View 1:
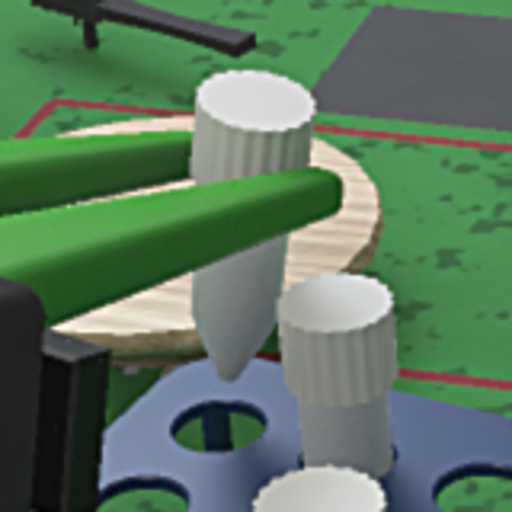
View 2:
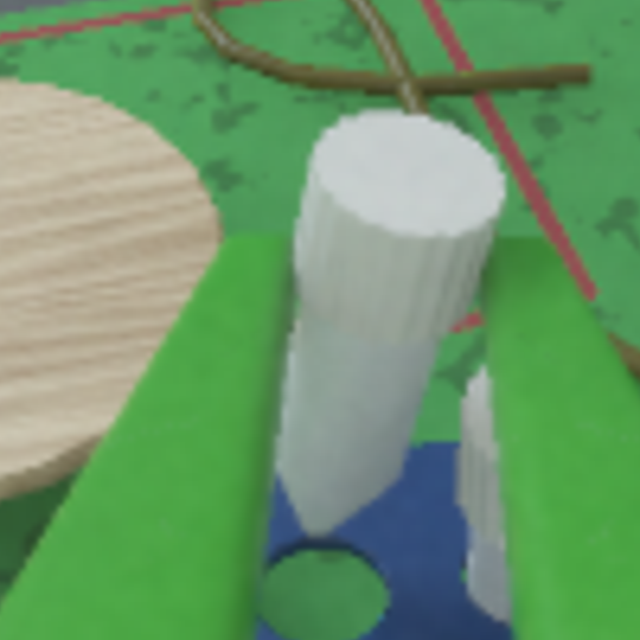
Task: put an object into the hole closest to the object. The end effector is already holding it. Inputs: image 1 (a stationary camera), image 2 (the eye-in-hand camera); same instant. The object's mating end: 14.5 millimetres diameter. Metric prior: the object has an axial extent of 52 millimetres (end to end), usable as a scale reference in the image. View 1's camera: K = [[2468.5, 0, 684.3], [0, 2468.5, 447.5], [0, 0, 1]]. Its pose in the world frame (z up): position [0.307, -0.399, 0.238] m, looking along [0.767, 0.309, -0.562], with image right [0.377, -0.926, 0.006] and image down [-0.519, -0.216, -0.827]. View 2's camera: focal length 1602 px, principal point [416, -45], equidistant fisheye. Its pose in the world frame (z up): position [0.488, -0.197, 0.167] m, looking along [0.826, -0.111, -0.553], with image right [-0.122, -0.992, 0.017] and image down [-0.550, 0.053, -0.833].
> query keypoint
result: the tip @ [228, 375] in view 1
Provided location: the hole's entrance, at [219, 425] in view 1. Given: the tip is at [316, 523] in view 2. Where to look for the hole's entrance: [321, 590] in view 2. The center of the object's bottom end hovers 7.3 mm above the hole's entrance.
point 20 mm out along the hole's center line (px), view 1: [206, 322]
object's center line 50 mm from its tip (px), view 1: [255, 113]
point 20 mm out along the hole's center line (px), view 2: [316, 486]
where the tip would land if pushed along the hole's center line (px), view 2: [318, 559]
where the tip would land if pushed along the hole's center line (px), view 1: [232, 412]

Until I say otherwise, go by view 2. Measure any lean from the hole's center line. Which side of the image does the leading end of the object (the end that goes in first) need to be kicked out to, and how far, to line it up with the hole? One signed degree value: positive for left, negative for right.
-11°

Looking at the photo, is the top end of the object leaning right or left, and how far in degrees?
Right, 11°

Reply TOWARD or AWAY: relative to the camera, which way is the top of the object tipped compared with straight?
AWAY

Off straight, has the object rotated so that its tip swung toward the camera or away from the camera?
Toward the camera

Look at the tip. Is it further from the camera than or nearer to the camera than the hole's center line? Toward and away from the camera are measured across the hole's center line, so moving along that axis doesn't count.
further

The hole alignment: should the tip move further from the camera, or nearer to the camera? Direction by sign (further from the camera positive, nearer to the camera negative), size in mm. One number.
-4.3

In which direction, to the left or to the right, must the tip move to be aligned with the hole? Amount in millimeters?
right, 0.2 mm
